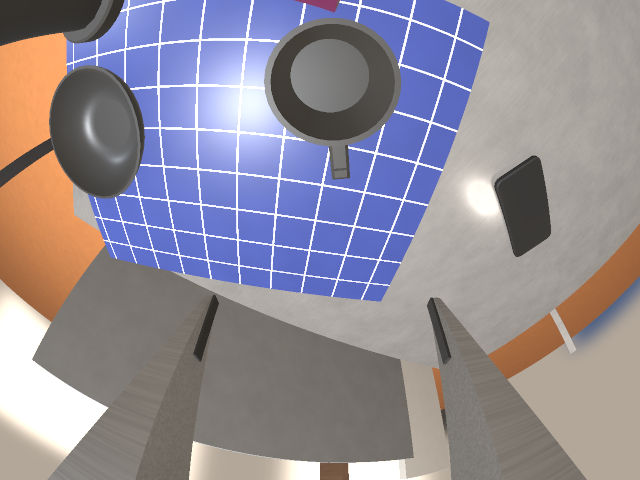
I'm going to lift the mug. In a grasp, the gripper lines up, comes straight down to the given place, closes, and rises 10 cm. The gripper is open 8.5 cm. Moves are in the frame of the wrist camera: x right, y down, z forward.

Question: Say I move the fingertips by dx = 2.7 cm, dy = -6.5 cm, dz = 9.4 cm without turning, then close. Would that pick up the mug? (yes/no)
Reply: no
